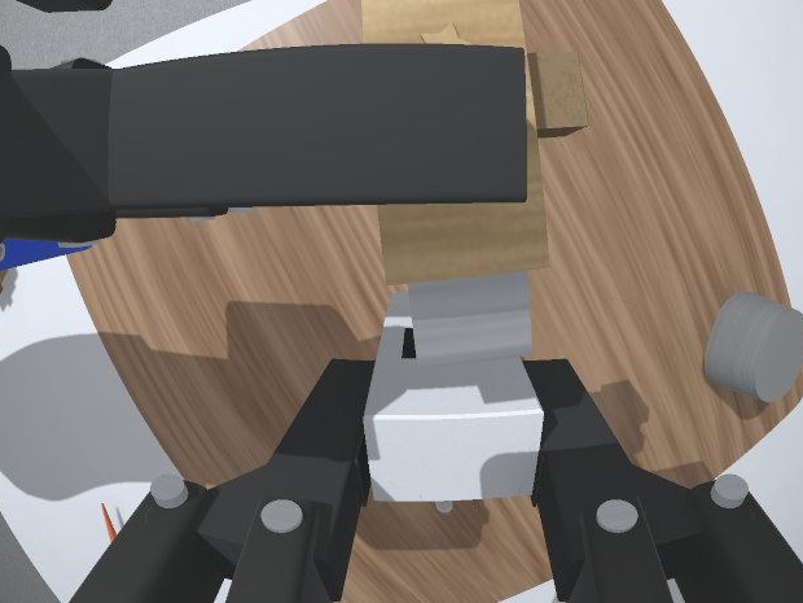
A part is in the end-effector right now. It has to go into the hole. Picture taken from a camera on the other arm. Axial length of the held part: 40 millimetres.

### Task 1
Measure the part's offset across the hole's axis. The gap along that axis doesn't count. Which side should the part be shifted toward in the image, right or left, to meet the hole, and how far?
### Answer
Left, 4.3 mm
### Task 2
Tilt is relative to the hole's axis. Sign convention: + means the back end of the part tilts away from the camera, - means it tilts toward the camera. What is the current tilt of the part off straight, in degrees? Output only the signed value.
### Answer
+7
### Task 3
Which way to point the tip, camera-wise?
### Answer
Away from the camera.
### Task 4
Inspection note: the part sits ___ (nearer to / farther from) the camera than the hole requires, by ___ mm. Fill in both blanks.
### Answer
Nearer to, 24.0 mm
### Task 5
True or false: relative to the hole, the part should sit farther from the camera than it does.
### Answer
True
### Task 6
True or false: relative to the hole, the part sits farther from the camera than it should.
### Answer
False
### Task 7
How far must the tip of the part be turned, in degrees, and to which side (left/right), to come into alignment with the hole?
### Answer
6 degrees, left
